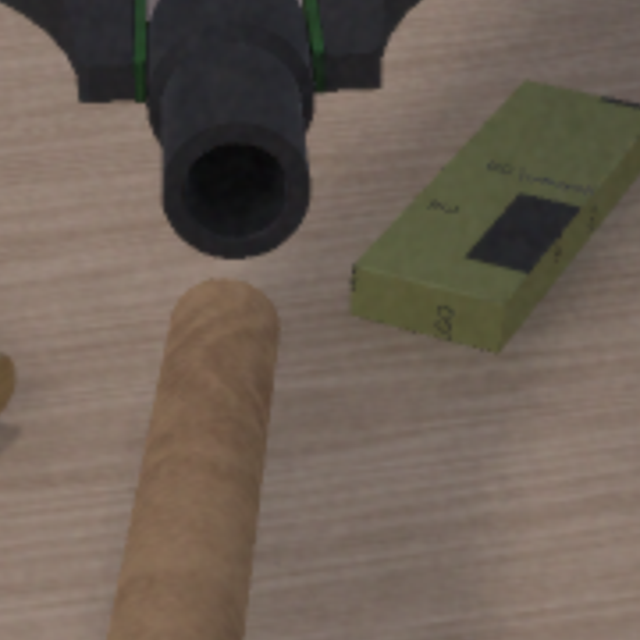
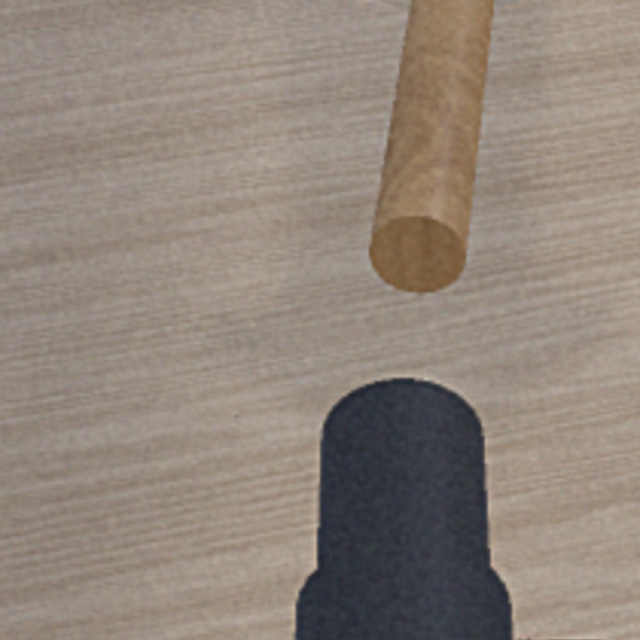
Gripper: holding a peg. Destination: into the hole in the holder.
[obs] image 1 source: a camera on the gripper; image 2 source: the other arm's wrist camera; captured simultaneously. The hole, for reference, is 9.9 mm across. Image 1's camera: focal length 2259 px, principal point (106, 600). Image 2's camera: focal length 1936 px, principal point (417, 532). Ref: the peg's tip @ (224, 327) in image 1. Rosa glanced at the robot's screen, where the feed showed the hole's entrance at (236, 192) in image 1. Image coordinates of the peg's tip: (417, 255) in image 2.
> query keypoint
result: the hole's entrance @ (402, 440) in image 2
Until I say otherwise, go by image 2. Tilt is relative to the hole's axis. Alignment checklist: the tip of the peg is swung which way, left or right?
left
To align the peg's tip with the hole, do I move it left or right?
left
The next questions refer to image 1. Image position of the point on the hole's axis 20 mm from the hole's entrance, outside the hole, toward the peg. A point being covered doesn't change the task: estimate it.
(242, 293)
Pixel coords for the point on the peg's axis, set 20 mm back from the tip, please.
(205, 450)
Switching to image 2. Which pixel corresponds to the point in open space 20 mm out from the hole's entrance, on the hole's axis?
(401, 298)
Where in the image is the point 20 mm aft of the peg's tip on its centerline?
(433, 137)
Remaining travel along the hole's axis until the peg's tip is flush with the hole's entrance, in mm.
26.4 mm
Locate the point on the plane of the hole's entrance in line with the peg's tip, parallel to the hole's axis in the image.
(420, 437)
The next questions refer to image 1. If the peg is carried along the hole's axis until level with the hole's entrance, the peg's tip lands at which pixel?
(218, 190)
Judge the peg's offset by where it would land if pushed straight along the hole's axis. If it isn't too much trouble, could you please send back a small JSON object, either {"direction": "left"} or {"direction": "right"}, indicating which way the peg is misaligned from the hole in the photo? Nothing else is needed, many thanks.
{"direction": "left"}
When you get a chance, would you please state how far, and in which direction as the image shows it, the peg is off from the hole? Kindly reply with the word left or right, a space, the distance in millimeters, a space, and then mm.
left 1.6 mm
